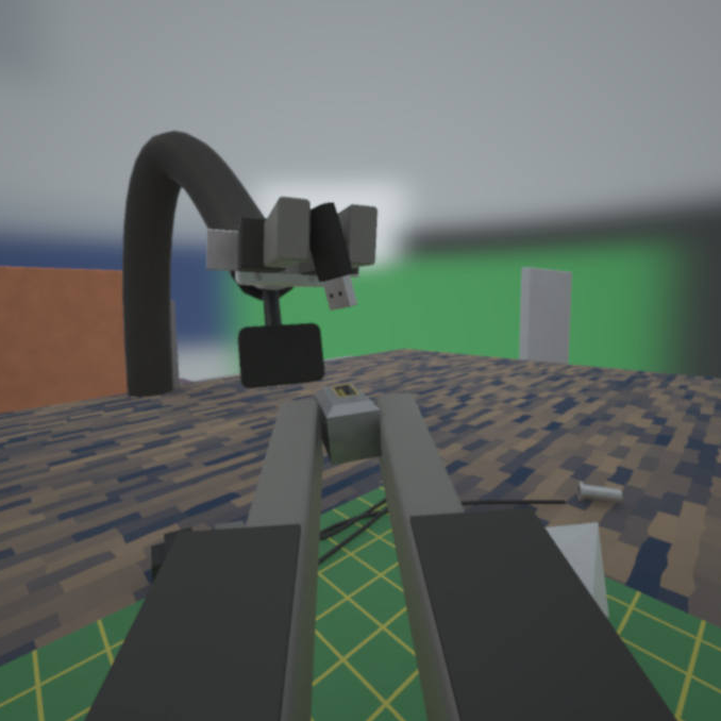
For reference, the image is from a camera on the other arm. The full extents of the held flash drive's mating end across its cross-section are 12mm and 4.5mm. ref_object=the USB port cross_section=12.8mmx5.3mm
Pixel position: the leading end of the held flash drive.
(343, 307)

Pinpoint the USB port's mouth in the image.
(344, 390)

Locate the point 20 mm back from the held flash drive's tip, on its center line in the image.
(330, 257)

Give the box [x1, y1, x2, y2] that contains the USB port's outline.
[333, 384, 357, 396]

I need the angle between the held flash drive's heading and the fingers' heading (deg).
87

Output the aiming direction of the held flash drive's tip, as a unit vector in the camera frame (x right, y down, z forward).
[0.26, 0.96, 0.15]

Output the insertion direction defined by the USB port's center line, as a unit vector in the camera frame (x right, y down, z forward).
[0.10, 0.99, 0.13]

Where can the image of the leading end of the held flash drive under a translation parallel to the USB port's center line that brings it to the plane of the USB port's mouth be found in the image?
(349, 367)

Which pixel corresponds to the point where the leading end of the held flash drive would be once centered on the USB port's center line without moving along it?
(337, 314)

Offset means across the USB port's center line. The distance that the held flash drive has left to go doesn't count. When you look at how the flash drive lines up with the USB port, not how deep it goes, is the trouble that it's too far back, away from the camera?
Yes

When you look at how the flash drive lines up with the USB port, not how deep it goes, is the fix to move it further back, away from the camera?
No

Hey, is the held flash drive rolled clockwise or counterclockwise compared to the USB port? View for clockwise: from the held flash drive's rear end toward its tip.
counterclockwise

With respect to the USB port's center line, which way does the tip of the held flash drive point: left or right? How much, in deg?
9° right

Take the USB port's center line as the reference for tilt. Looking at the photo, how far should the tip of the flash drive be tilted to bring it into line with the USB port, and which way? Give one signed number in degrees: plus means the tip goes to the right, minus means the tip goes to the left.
-9°

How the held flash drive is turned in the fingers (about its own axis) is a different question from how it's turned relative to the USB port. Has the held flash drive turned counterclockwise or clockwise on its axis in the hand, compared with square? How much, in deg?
27° counterclockwise

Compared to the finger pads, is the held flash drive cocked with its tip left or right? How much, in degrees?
17° right
